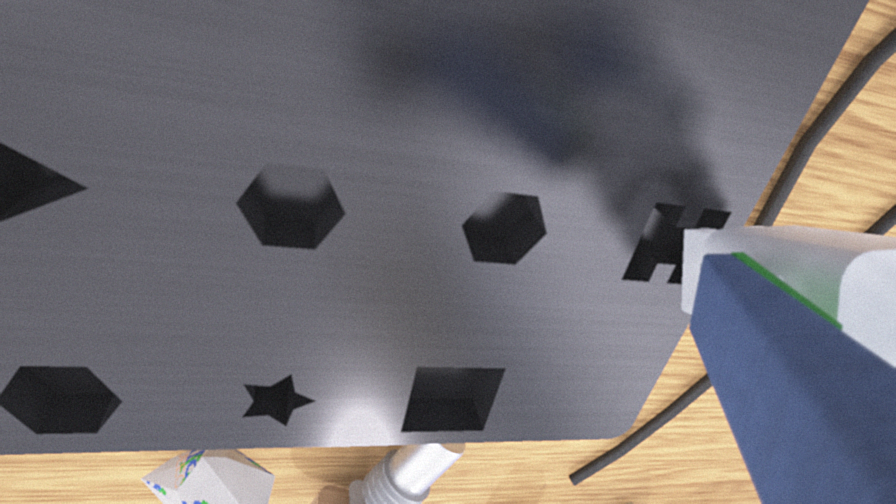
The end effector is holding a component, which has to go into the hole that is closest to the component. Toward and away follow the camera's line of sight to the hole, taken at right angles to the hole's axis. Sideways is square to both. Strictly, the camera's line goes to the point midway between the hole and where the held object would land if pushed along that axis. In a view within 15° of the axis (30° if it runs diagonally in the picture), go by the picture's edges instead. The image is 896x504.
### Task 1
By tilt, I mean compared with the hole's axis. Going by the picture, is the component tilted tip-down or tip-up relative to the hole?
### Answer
tip-down

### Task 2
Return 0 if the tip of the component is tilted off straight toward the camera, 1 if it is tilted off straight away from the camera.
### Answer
1

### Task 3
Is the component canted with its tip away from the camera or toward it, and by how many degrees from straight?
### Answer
Tip away from the camera, 17°

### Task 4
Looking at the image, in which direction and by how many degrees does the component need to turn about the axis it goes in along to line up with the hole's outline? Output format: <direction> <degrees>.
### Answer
clockwise 10

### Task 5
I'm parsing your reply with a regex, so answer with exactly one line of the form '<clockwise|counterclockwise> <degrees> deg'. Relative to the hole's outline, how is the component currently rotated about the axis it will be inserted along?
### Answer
counterclockwise 10 deg

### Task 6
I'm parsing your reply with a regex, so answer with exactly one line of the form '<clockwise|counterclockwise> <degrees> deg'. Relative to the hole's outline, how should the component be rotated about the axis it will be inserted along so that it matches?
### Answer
clockwise 10 deg

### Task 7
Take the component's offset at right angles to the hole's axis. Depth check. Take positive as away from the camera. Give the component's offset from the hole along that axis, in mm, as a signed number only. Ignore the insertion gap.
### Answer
+5.7
